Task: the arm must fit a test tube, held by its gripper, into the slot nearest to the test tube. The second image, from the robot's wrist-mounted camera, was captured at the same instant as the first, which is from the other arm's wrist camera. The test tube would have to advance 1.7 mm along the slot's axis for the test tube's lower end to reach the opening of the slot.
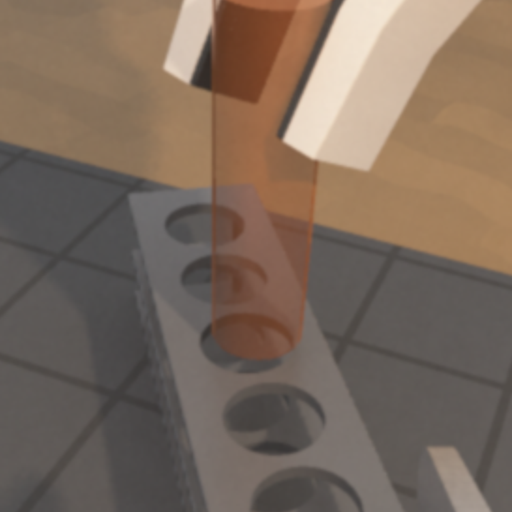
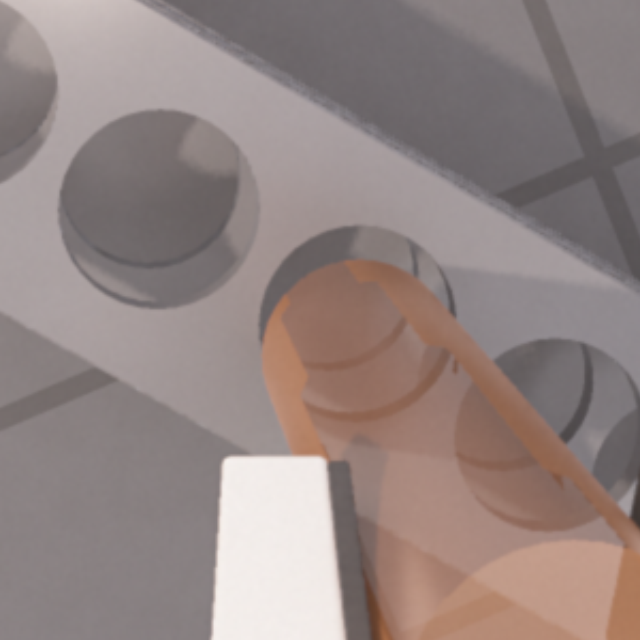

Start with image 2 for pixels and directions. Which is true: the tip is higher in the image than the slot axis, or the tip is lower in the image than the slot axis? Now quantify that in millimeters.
3 mm lower
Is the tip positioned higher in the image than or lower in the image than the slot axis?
lower
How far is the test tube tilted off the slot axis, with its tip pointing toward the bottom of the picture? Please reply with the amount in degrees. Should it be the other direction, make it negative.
0
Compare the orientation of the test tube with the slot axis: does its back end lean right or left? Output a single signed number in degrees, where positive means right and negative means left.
0
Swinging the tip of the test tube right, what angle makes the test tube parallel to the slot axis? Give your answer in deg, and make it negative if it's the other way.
0
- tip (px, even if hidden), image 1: [256, 332]
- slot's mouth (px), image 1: [246, 341]
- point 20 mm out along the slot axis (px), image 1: [248, 280]
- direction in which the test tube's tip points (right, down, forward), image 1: [-0.06, 0.72, 0.69]
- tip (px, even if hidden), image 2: [357, 353]
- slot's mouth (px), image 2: [358, 323]
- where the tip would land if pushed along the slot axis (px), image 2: [354, 349]
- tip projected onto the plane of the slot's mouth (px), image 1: [256, 337]
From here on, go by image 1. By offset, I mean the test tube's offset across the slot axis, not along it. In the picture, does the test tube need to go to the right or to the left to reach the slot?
It needs to go to the left.
